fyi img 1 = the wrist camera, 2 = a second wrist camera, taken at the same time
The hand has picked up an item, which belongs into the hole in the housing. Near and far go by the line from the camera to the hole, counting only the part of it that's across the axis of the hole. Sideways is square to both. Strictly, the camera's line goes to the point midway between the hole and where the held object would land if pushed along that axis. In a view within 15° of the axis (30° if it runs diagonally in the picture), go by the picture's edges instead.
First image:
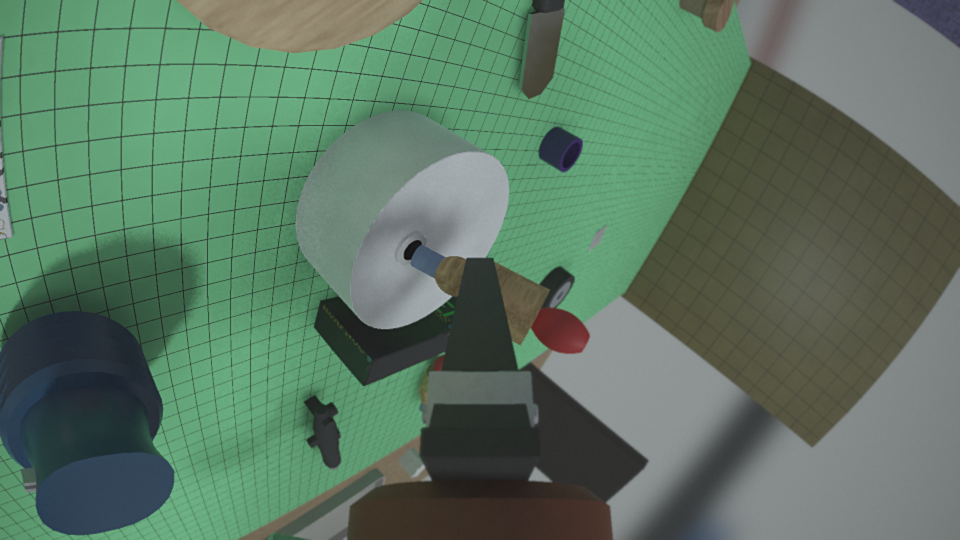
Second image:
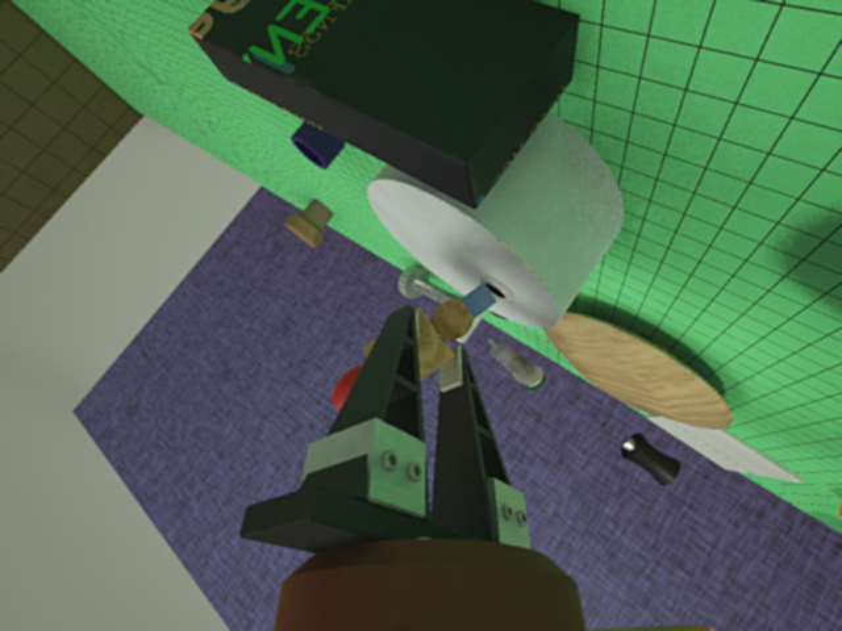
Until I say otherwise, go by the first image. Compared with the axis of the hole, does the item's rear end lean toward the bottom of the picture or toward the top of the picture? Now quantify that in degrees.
Up, 12 degrees
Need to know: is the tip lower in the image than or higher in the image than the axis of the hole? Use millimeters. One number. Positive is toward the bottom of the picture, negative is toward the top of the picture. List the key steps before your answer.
Tip at (416, 255), hole at (412, 250)
Gap along the axis ≈ 1.8 mm
Pushed straight in, it lands at (413, 252)
Its miss has a component of 1.4 px toward the bottom of the picture
Scale that way ≈ 2.89 px/mm
Offset = 1.4 / 2.89 = 0.5 mm
Answer: 0.5
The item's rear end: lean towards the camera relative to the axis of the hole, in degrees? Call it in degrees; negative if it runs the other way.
-16
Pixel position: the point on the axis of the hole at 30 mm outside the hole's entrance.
(473, 302)
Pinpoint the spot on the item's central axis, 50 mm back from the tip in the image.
(546, 323)
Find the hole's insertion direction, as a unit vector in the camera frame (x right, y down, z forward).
[-0.71, -0.57, 0.41]
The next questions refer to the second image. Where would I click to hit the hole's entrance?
(494, 290)
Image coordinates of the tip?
(489, 292)
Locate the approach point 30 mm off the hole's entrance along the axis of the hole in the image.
(444, 362)
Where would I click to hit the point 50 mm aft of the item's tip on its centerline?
(371, 378)
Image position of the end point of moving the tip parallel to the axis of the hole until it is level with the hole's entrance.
(492, 288)
